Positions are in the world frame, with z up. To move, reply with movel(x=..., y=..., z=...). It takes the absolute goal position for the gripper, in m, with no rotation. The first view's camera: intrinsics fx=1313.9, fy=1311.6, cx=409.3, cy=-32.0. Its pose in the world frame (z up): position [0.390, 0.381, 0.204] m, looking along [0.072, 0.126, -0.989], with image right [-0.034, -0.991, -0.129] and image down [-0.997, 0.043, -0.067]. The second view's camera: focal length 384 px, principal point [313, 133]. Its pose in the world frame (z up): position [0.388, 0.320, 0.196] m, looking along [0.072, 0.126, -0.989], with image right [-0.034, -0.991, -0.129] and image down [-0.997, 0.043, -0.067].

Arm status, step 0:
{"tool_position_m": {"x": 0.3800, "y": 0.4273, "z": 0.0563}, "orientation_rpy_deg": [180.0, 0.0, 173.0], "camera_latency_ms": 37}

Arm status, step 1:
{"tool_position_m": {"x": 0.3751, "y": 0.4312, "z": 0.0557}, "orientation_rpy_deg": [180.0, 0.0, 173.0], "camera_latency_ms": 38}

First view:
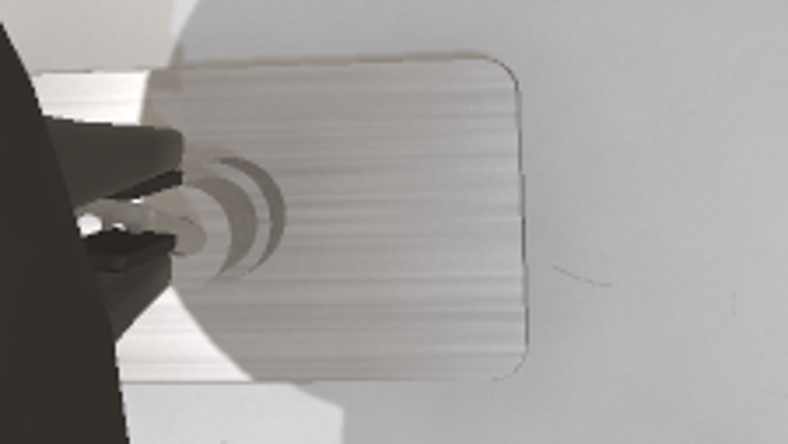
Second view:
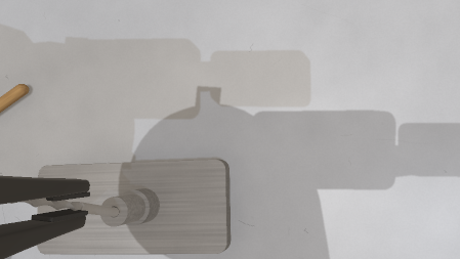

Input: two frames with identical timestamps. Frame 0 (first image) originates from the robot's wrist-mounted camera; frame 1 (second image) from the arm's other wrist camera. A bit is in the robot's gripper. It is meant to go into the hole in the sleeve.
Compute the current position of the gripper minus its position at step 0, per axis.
{"x": -0.0049, "y": 0.0039, "z": -0.0006}
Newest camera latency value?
38 ms
